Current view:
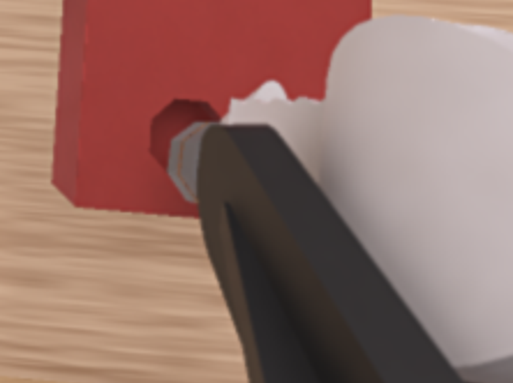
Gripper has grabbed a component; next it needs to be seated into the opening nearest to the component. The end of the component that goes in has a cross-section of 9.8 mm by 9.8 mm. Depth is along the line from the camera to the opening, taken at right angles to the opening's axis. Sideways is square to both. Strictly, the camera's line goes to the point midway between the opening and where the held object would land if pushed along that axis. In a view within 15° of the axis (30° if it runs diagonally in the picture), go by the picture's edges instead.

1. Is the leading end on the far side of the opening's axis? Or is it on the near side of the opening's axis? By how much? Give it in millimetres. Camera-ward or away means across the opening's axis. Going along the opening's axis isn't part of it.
1.2 mm to the near side
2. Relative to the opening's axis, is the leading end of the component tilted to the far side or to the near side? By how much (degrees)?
1 deg to the near side
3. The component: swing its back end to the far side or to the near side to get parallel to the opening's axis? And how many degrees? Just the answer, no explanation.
1 deg to the near side
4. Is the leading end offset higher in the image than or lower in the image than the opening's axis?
lower
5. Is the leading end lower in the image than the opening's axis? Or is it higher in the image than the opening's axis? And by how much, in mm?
2.0 mm lower
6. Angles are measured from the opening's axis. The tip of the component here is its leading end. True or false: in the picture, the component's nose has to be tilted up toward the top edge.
True
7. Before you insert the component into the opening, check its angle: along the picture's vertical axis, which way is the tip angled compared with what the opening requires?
Down
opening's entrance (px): (189, 139)
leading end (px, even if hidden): (205, 164)
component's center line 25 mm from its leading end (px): (300, 177)
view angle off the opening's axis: 19 deg
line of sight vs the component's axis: 22 deg
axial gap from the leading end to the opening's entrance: 12.3 mm
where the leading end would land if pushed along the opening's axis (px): (175, 149)
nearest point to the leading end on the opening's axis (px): (220, 153)
